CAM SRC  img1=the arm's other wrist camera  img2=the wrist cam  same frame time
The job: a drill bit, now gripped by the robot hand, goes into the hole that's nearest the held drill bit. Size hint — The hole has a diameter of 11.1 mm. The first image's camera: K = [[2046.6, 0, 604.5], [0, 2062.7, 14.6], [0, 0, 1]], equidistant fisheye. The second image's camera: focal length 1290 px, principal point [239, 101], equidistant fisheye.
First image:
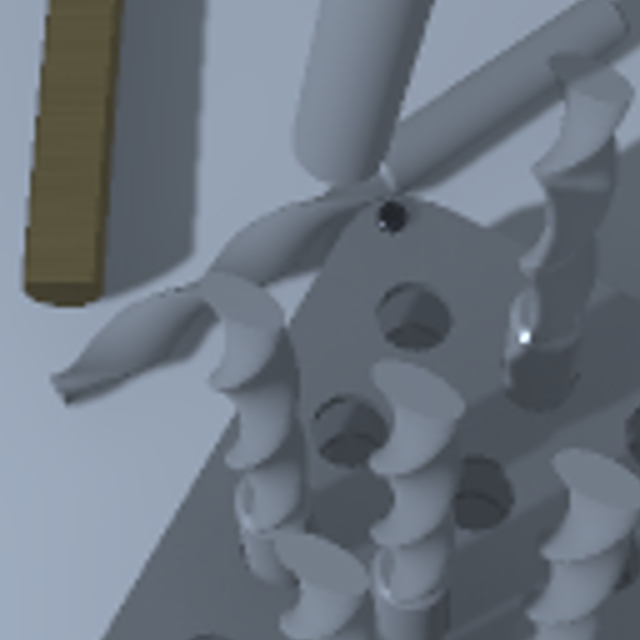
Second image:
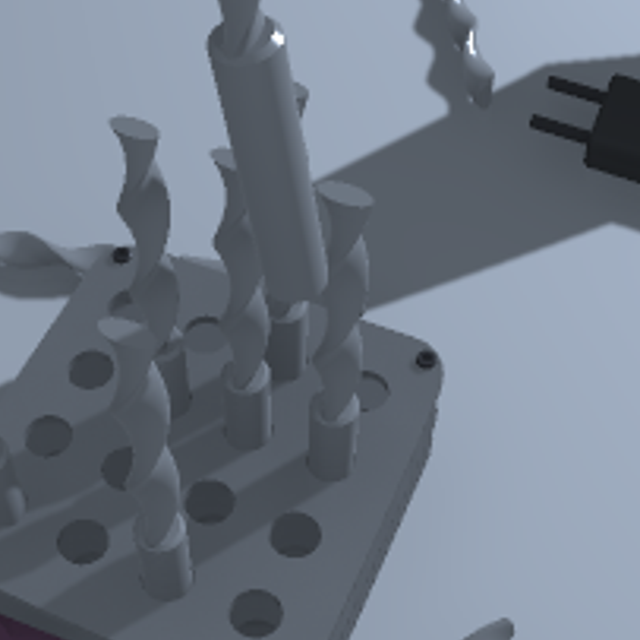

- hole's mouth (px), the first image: [350, 430]
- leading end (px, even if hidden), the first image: [338, 146]
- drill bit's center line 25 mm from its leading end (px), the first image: [371, 23]
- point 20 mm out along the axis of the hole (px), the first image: [347, 379]
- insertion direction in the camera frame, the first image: [-0.09, 0.52, 0.85]
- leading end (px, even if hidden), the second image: [297, 281]
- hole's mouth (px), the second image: [295, 534]
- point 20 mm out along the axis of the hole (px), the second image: [295, 488]
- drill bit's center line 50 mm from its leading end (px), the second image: [245, 42]
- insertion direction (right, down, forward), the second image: [0.03, 0.73, 0.69]
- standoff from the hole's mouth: 86 mm
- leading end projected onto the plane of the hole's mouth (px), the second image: [294, 534]
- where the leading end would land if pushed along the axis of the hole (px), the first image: [351, 430]
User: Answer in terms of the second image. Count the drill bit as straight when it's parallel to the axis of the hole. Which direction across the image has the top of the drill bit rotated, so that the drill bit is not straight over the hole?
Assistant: Left
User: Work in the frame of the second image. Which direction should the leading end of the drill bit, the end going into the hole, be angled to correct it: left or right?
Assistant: left
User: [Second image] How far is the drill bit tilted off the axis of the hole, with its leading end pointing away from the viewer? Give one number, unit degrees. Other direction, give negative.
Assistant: 0.4
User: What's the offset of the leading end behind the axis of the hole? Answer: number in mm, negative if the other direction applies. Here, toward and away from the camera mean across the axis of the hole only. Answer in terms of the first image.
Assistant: 0
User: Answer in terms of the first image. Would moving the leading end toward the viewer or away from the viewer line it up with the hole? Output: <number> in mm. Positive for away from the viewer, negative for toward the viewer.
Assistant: 0
